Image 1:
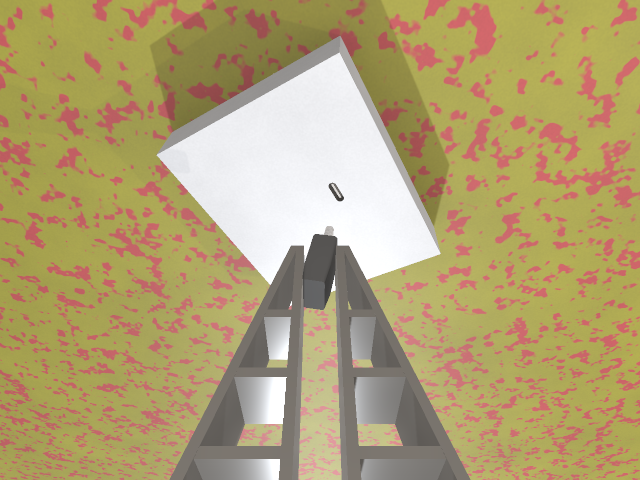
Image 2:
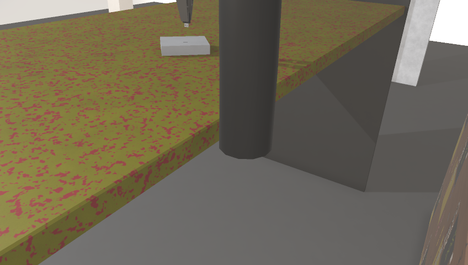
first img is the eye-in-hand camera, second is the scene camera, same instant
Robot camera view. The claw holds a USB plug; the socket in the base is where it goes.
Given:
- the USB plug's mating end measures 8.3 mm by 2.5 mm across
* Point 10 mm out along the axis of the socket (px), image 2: (185, 36)
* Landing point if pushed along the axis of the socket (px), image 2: (186, 42)
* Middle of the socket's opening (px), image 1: (336, 192)
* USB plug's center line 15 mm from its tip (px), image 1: (320, 269)
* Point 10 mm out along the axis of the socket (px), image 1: (335, 208)
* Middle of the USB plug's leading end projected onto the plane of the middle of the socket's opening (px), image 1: (332, 186)
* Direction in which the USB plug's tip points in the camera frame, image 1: [0.19, -0.63, 0.75]
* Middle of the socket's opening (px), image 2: (185, 42)
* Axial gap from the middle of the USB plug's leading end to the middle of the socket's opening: 27.6 mm
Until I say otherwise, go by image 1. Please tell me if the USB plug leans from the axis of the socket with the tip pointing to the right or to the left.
Right
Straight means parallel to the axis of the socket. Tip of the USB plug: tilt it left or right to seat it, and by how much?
Left by 8°
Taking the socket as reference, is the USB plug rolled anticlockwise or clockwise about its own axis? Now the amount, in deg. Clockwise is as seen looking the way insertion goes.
29 degrees clockwise
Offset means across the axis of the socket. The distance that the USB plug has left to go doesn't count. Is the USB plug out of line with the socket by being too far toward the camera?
Yes
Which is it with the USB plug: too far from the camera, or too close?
Too close to the camera, 2.2 mm.
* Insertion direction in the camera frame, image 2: [-0.03, 0.89, 0.46]
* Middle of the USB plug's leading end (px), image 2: (186, 27)
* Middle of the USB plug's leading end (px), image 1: (329, 235)
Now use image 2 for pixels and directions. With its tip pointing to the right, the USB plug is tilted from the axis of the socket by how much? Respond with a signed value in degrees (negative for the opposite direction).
-3
